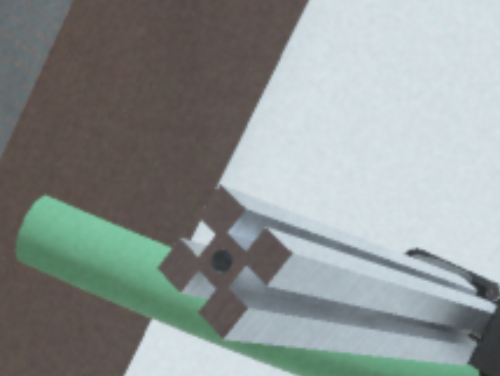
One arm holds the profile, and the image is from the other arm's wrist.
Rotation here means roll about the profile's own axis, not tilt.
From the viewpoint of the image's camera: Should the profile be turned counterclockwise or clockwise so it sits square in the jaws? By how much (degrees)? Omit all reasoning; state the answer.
Counterclockwise, 15.7°

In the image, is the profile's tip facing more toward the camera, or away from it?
Toward

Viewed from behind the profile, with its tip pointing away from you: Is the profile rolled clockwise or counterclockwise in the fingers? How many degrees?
Counterclockwise, 15.7°
